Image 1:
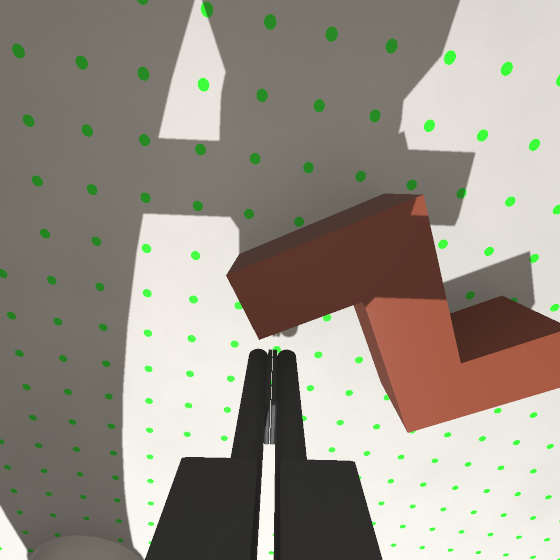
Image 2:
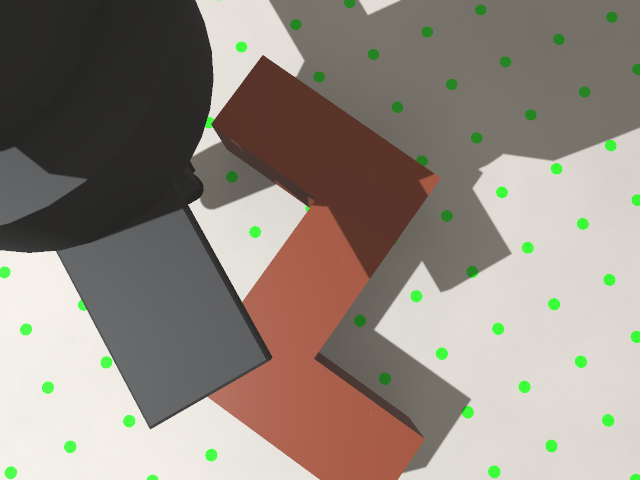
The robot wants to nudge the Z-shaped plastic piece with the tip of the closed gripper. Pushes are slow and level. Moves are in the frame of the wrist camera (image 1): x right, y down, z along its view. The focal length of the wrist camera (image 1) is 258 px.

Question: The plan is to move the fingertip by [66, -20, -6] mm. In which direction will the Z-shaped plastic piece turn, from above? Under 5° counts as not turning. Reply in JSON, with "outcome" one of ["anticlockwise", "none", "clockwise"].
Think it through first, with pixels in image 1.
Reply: The push goes from [272, 366] to [422, 326].
In image 1, it goes mostly right.
The center of mass is at [396, 314]. Projected to the push's height, it's at [399, 318].
The push's line passes below the center of mass.
Pushing right, below the center of mass, turns it counterclockwise.
Answer: {"outcome": "anticlockwise"}

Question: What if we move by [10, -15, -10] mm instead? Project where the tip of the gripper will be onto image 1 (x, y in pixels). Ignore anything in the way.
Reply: [295, 339]

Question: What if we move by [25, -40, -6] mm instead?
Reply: [328, 279]

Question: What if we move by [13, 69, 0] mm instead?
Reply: [299, 514]

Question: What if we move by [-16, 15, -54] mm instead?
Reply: [201, 499]

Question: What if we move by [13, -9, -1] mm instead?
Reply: [299, 346]

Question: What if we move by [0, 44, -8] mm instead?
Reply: [271, 475]

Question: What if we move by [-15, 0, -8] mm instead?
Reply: [236, 372]
